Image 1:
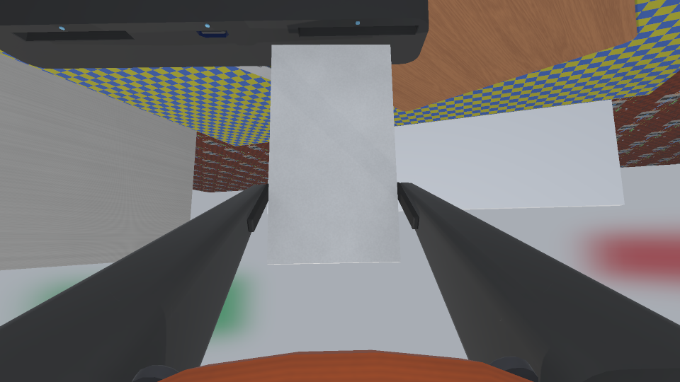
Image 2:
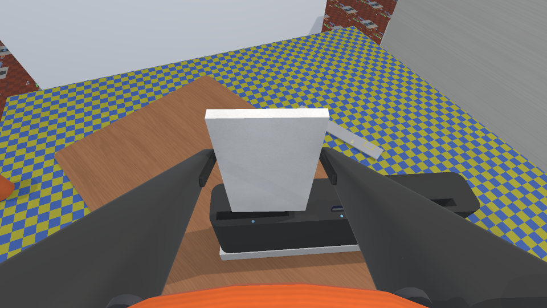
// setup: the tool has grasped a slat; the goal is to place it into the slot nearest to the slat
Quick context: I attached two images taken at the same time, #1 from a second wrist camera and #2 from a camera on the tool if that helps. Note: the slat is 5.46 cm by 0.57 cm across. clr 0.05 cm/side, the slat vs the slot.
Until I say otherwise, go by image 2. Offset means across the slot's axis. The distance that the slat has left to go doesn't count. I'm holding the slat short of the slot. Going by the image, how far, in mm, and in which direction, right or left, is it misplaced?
12.2 mm, right
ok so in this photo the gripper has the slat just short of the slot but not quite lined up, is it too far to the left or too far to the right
too far to the right
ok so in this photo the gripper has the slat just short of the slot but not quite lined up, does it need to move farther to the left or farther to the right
farther to the left
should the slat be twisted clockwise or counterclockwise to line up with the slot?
counterclockwise
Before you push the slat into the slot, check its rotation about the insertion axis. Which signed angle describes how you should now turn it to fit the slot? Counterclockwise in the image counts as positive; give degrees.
+3°
